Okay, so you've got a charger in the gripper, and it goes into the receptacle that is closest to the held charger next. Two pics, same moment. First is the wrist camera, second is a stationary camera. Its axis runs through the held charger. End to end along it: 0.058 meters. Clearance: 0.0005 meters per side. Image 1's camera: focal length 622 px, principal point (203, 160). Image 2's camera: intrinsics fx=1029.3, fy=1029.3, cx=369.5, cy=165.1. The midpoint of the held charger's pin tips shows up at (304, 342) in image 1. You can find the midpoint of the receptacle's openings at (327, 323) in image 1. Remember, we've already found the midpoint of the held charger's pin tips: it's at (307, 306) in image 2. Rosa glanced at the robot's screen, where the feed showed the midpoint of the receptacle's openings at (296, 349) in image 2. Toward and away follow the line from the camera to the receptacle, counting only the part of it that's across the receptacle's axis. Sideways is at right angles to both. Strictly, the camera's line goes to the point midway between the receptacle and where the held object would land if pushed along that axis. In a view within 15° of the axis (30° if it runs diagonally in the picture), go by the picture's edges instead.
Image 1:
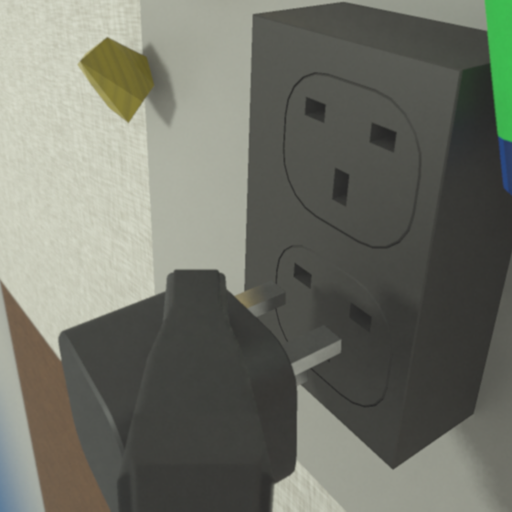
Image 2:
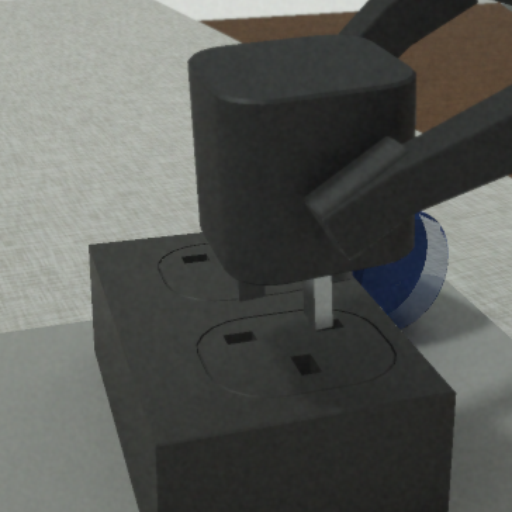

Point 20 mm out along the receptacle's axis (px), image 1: (270, 351)
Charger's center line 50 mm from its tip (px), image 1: (130, 425)
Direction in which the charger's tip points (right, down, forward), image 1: [0.87, -0.25, 0.43]
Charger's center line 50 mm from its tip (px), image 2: (300, 102)
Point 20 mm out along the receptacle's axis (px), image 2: (297, 270)
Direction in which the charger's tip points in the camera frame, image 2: [0.01, 0.93, 0.38]
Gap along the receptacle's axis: 10.5 mm
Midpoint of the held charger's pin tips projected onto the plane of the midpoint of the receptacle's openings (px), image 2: (306, 346)
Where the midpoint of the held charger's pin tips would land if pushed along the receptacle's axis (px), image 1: (334, 327)

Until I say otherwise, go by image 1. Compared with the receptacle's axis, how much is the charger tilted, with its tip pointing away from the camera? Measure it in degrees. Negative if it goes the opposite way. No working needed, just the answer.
-5

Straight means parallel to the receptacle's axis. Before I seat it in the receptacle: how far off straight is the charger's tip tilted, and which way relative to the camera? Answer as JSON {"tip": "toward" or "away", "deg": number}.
{"tip": "toward", "deg": 5}

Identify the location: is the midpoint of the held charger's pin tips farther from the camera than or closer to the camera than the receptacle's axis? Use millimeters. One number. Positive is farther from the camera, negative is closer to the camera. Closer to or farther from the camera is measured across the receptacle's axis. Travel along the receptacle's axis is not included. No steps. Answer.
-2.1

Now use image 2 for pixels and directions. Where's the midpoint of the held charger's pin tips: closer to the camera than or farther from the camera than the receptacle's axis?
Farther

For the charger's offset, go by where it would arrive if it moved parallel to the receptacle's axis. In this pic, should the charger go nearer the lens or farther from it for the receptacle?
Nearer
